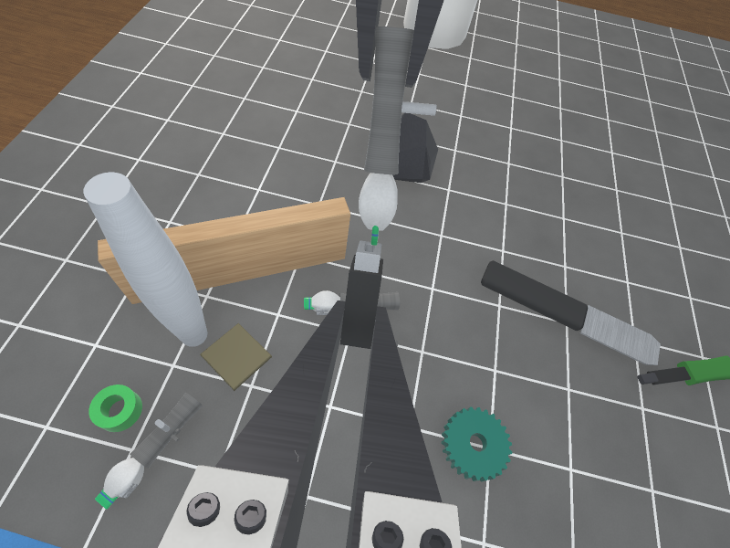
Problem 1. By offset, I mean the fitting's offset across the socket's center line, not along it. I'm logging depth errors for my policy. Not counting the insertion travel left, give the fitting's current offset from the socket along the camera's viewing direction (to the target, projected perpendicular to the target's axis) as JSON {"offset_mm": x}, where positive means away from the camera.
{"offset_mm": 7}
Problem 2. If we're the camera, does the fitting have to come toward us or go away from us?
toward us
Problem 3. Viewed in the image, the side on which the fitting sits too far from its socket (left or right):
Right
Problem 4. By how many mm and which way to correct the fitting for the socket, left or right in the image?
1 mm left
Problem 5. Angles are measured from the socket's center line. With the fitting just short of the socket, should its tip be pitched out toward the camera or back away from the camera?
Out toward the camera
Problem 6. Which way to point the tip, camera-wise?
Toward the camera.
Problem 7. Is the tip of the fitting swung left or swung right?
It's swung right.
